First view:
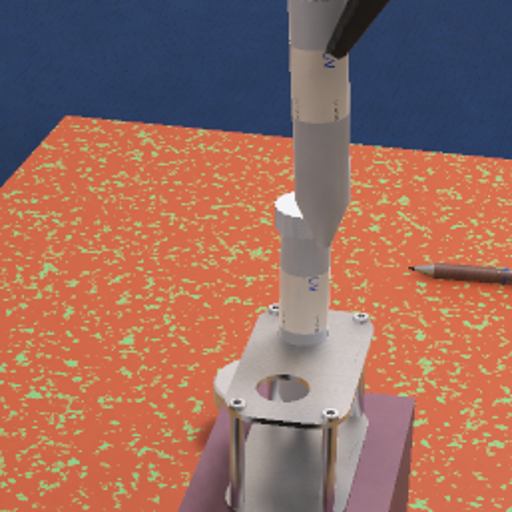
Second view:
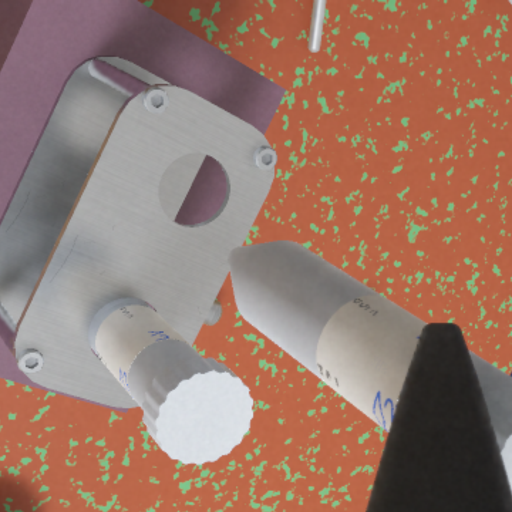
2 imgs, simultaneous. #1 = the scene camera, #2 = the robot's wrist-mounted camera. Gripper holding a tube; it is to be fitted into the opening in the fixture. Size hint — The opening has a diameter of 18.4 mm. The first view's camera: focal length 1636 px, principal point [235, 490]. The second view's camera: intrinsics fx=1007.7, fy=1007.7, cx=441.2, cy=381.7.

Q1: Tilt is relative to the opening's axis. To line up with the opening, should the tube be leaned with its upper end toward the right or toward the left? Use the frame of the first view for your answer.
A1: Its upper end should be leaned toward the right.

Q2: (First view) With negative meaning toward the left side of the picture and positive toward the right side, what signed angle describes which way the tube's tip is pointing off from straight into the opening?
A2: +3°

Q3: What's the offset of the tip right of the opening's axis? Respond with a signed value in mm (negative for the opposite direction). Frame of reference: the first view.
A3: 12

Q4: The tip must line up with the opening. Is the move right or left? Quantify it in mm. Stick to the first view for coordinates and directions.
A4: 12 mm left

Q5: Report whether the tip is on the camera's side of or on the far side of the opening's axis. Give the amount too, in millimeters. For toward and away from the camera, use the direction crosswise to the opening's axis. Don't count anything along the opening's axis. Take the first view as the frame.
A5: 3 mm to the far side

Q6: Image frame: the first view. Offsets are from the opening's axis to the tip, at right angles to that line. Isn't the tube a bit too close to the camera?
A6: No
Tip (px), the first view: [324, 244]
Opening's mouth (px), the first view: [283, 388]
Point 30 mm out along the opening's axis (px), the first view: [284, 309]
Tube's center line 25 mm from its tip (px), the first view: [322, 172]
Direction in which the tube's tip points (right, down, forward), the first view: [0.05, 0.83, 0.56]
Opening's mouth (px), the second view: [195, 190]
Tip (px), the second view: [238, 257]
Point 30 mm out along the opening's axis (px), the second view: [247, 226]
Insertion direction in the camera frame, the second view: [-0.57, -0.40, 0.72]
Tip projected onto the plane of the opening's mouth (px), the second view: [144, 188]
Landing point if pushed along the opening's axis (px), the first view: [319, 385]
